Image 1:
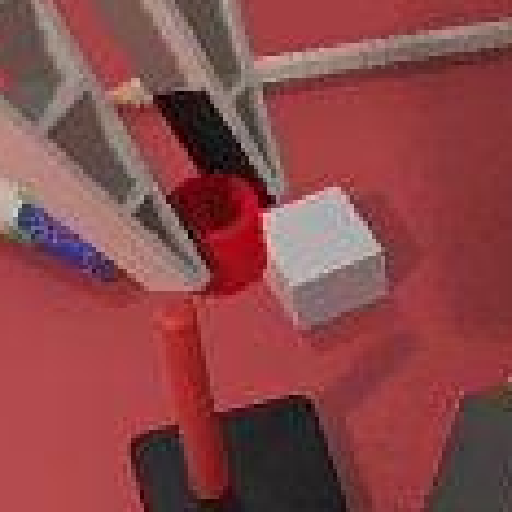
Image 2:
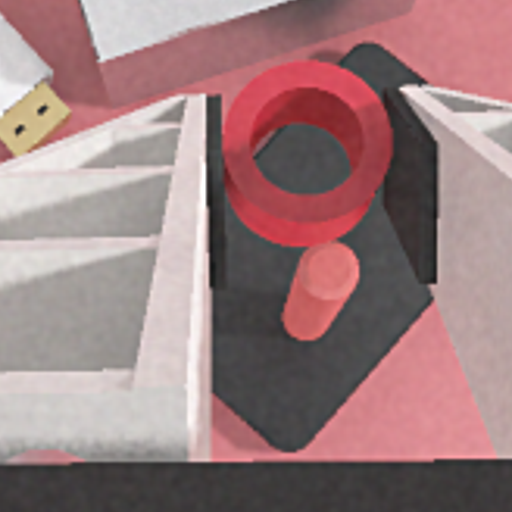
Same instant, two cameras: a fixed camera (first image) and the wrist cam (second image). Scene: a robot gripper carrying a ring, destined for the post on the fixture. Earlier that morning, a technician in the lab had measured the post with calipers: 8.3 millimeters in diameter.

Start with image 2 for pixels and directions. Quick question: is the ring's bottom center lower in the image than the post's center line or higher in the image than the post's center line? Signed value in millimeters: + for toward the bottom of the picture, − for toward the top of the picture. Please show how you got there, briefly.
Bottom at (299,172), post at (329,269)
Gap along the axis ≈ 15.1 mm
Pushed straight on, it lands at (294,196)
Its miss has a component of 72.8 px toward the top of the picture
Scale that way ≈ 7.06 px/mm
Offset = 72.8 / 7.06 = 10.3 mm
=> -10.3
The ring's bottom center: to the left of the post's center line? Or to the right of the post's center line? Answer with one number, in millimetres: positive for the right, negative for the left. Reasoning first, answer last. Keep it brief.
Bottom at (299,172), post at (329,269)
Gap along the axis ≈ 15.1 mm
Pushed straight on, it lands at (294,196)
Its miss has a component of 32.5 px to the left
Scale that way ≈ 7.26 px/mm
Offset = 32.5 / 7.26 = 4.5 mm
=> -4.5
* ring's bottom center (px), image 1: (219,262)
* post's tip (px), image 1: (175,308)
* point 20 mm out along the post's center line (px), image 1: (162,242)
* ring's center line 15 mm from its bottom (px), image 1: (210,211)
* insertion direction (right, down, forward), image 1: [0.09, 0.70, 0.71]
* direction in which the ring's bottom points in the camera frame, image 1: [0.09, 0.70, 0.71]
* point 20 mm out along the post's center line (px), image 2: (341,243)
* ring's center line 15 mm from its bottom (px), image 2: (306,142)
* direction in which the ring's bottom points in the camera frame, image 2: [0.11, 0.22, 0.97]
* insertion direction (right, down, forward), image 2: [0.11, 0.22, 0.97]
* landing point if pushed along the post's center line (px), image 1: (228,312)
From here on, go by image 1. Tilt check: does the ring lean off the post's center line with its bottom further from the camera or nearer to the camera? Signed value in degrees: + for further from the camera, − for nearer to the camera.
0
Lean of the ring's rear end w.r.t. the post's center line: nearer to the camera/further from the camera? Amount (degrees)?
0°
